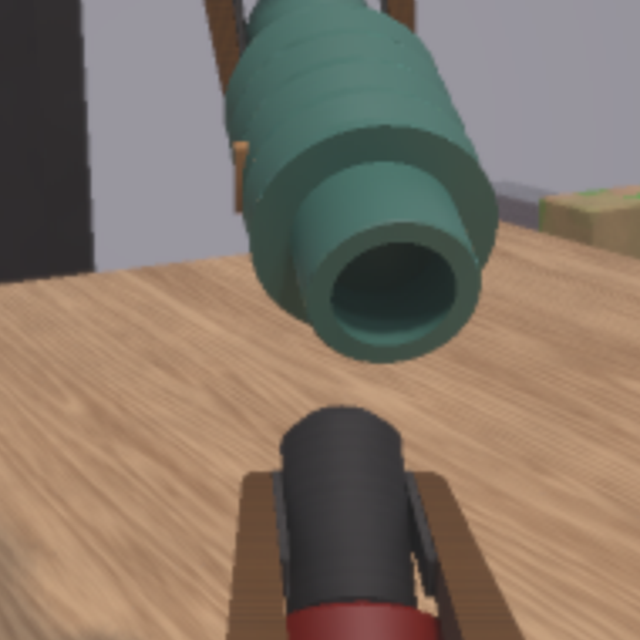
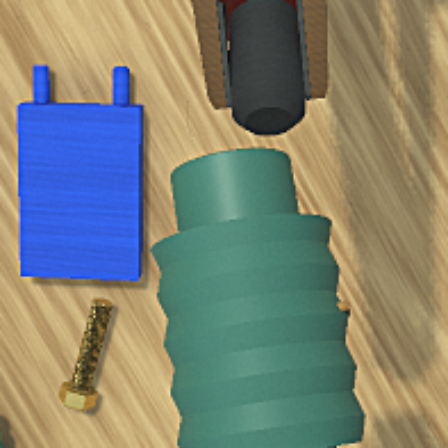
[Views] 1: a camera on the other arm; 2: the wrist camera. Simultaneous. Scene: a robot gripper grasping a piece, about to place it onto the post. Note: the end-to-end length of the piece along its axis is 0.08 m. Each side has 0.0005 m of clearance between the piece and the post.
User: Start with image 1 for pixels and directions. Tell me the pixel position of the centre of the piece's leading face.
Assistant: (393, 294)
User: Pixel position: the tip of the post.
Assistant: (339, 426)
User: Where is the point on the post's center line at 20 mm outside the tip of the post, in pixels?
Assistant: (328, 265)
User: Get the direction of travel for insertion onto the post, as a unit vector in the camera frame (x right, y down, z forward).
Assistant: [0.00, 0.75, -0.66]
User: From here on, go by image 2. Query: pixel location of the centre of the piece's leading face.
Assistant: (229, 166)
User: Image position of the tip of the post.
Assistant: (269, 122)
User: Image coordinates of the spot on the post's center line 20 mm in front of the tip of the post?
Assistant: (274, 230)
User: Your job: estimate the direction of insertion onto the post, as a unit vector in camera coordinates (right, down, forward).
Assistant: [-0.01, -0.87, 0.49]
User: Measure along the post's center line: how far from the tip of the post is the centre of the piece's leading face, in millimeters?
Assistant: 11.7 mm
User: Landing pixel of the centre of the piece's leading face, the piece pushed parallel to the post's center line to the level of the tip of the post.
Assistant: (228, 103)
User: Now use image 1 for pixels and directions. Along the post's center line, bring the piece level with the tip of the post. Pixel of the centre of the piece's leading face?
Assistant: (403, 393)
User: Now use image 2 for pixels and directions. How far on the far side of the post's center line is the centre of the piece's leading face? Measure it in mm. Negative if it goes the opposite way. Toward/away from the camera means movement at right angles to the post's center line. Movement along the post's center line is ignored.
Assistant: -5.5
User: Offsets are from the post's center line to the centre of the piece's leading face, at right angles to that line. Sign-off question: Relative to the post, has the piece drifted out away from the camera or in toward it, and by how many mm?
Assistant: In toward the camera, 5.5 mm
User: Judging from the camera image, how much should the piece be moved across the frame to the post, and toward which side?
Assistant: 6.4 mm toward the right
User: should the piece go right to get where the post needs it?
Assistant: yes
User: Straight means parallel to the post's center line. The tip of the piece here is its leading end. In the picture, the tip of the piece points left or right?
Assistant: left
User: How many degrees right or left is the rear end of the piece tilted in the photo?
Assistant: 7° right.
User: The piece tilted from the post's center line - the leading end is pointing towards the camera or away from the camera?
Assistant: towards
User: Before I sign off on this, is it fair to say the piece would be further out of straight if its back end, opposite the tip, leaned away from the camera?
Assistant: Yes
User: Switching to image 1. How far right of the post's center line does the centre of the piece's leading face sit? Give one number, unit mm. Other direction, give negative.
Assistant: 6.5
